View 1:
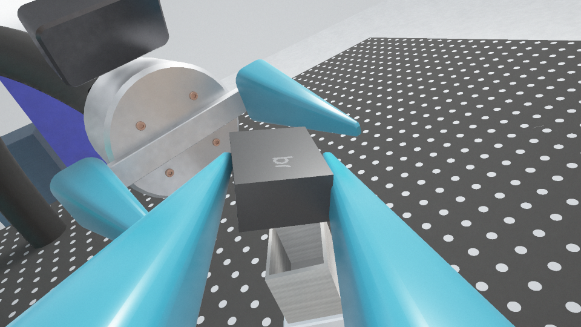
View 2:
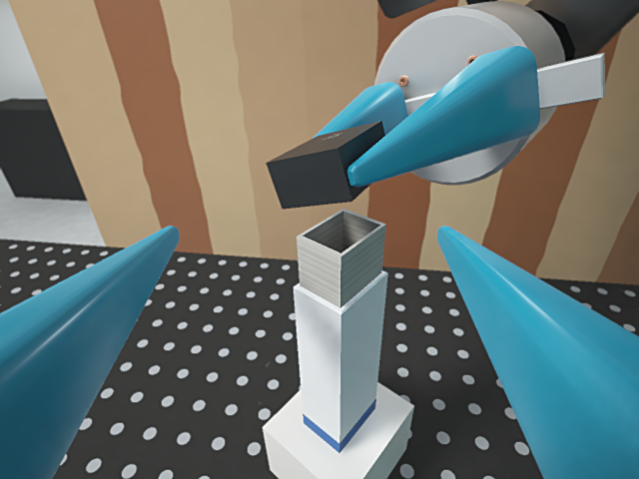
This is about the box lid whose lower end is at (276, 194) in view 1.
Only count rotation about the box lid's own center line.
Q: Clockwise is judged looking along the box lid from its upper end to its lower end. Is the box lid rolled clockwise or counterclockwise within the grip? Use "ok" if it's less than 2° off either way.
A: counterclockwise

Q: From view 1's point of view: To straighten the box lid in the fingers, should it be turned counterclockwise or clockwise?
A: clockwise
